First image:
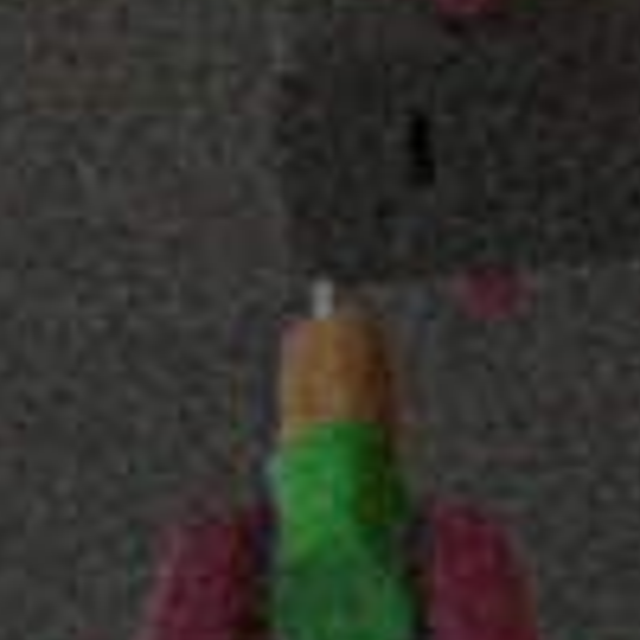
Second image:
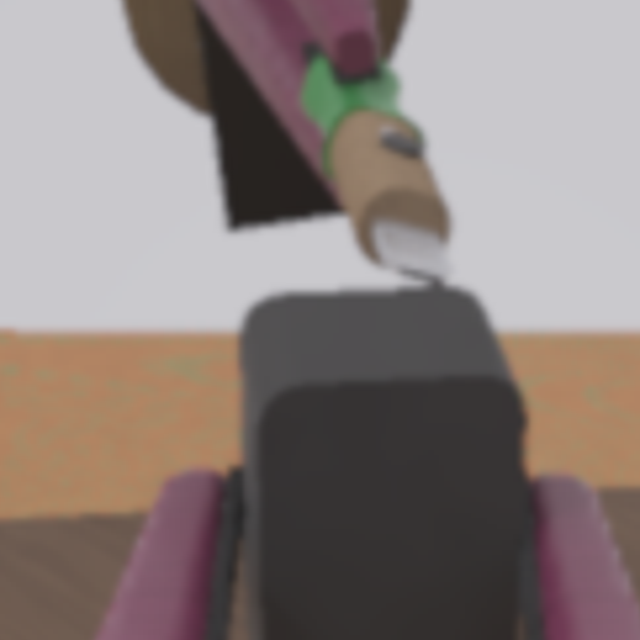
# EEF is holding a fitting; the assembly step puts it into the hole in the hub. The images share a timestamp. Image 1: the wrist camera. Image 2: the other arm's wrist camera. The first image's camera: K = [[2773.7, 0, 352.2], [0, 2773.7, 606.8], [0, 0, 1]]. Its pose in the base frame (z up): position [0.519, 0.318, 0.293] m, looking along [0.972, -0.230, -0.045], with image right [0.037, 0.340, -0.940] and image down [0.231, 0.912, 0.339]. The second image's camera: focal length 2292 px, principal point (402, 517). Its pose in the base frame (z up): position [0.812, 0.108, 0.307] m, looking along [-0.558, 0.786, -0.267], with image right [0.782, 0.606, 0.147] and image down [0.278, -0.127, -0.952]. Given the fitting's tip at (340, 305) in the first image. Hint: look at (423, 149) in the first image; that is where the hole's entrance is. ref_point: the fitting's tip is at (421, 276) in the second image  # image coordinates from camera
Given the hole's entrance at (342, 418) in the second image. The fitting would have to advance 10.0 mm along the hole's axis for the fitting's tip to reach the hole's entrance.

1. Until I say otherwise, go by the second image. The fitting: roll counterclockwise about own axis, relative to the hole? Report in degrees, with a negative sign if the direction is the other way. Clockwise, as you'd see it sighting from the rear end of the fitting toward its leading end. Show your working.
Across its leading end, its midline runs from (399, 270) to (443, 282)
Matched to the hole, that would run from (398, 277) to (445, 275)
So it's rolled about 19° counterclockwise
Answer: 19
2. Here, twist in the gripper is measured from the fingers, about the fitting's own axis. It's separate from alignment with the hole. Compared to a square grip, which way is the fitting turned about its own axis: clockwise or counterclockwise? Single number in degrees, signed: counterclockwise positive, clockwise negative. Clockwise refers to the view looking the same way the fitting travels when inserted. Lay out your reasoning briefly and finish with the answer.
Across its leading end, its midline runs from (399, 270) to (443, 282)
Square in the fingers, that would run from (398, 279) to (445, 273)
So it's rolled about 25° counterclockwise
Answer: 25
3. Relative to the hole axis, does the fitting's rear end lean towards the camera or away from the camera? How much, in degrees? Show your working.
Leading end at (421, 276)
30 mm back along its center line: (371, 144)
If it were straight, that would be at (371, 144)
The difference has a component of 0.0 px towards the camera
At about 10.61 px/mm, that's 0.0 / 10.61 = 0.0 mm
Its rear end leans asin(0.0 / 30) = 0° that way
Answer: 0 deg
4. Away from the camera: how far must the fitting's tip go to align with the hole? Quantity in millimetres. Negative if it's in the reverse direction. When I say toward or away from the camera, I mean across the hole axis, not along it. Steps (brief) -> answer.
The second image: leading end at (421, 276), hole at (342, 418)
The first image: leading end at (340, 305), hole at (423, 149)
Let g be the gap along the axis, d the offset away from the second image's camera, and s the offset to the right in the second image
s ≈ 9.1 mm
In the second image it looks 9.1 mm out along the axis: 0.46 g - 0.89 d + 0.05 s = 9.1
In the first image it looks -6.7 mm across the axis (right is positive): 0.97 d - 0.25 s = -6.7
Solving: g = 10.0 mm, d = -4.6 mm
Answer: 4.6
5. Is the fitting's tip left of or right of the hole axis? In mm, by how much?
Right, 9.1 mm
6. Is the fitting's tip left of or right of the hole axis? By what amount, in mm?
Right, 9.1 mm
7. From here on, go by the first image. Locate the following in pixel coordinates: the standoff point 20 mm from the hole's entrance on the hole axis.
(429, 254)
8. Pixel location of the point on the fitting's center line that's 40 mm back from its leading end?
(338, 576)
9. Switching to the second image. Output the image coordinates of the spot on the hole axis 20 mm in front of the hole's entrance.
(313, 311)
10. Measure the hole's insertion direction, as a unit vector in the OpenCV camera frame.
[0.14, 0.48, -0.86]
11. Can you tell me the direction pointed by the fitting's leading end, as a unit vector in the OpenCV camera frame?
[0.14, 0.48, -0.86]
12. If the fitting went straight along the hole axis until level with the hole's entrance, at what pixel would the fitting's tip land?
(441, 329)
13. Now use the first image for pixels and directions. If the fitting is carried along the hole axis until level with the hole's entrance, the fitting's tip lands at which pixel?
(340, 251)
